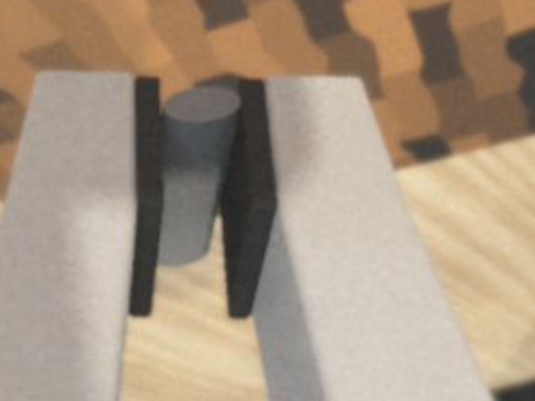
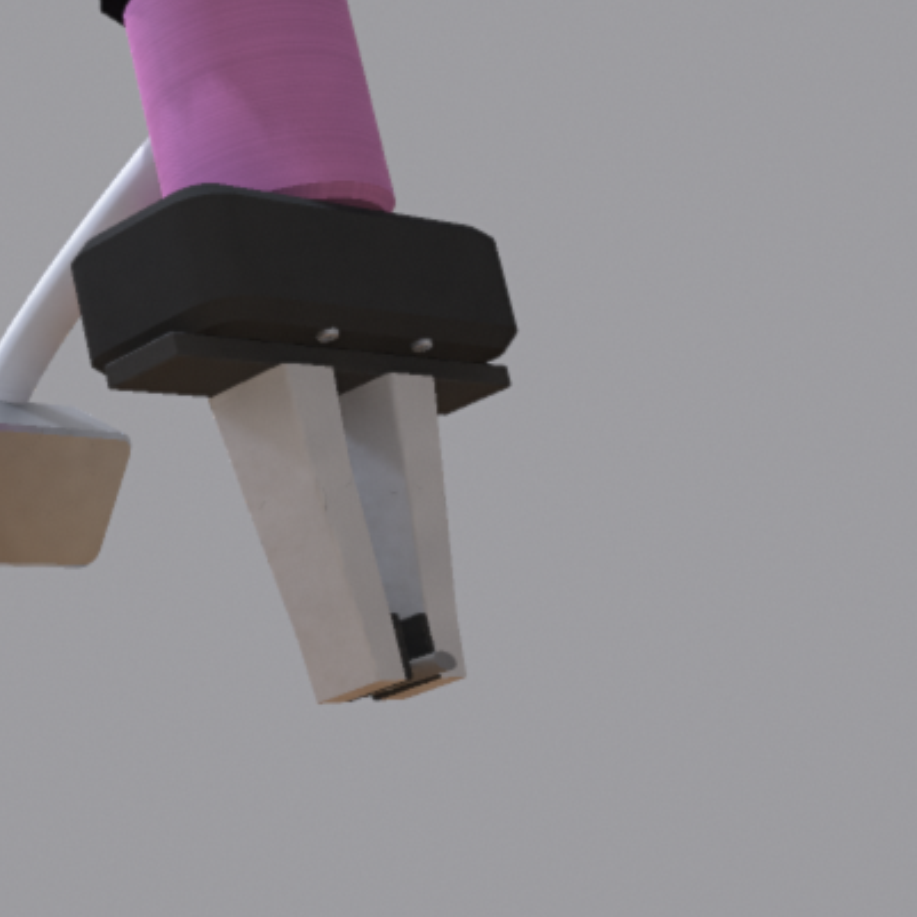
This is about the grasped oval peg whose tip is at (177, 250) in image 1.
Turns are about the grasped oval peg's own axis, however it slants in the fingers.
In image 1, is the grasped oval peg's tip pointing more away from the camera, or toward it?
away
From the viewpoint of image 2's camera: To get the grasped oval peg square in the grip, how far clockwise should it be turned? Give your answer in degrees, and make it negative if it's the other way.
-12.2
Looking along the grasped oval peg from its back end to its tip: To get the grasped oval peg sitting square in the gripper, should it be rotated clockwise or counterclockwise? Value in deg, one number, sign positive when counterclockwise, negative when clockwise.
-12.2
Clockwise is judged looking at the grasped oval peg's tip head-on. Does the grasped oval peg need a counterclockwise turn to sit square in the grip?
yes
